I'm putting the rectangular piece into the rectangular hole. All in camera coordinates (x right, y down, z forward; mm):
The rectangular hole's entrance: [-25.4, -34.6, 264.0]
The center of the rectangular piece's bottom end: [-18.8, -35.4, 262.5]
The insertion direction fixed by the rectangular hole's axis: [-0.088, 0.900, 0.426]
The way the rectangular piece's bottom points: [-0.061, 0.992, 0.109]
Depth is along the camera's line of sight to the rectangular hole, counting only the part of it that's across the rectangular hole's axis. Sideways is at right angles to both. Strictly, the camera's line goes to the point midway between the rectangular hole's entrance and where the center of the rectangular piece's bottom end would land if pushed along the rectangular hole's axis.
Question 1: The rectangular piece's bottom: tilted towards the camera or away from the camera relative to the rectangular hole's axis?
towards

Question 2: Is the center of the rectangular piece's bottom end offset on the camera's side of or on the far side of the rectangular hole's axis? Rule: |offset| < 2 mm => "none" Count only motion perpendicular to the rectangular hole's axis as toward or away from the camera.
none

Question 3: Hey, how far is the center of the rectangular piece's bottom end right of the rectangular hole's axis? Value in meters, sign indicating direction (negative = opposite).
0.0064
